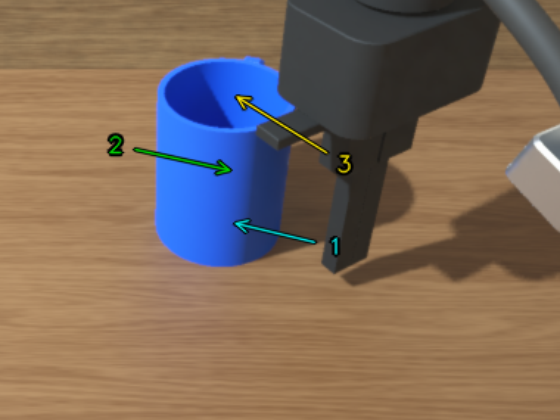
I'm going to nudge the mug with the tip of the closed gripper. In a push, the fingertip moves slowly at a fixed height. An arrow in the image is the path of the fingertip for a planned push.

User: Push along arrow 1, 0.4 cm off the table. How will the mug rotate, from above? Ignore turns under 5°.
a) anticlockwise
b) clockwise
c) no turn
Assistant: b
